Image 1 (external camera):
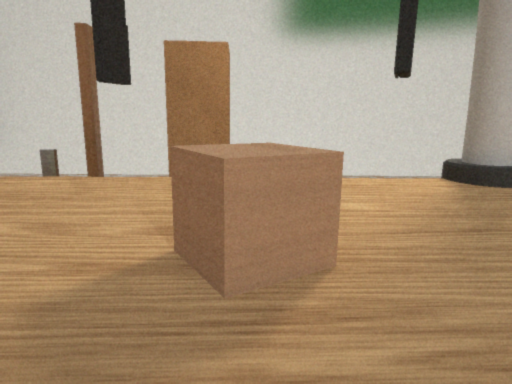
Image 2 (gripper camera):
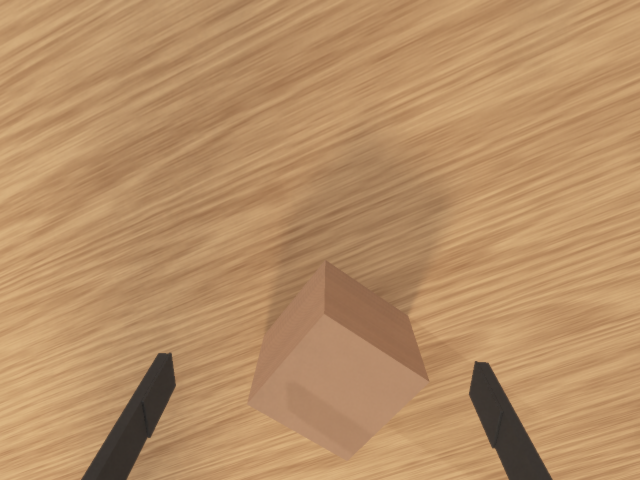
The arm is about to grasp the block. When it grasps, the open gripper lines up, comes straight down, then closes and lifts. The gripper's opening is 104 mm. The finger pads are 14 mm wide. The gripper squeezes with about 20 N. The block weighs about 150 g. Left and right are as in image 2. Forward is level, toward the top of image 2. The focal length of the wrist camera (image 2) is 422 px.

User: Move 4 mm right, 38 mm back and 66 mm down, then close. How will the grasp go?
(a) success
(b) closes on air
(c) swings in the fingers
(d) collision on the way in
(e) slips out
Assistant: a

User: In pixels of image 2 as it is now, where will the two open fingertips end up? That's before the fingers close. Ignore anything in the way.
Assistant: [233, 345] and [430, 351]

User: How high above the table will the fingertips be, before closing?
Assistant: 13 mm
